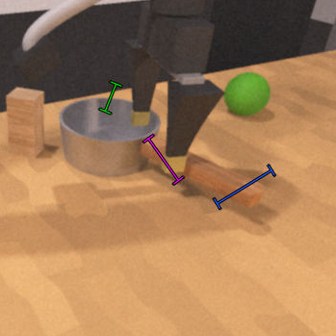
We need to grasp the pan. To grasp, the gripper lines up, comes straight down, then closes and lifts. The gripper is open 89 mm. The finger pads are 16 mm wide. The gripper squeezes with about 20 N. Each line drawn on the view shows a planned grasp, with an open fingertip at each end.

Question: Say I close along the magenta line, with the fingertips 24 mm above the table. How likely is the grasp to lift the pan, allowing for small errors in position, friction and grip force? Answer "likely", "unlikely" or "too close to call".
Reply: unlikely
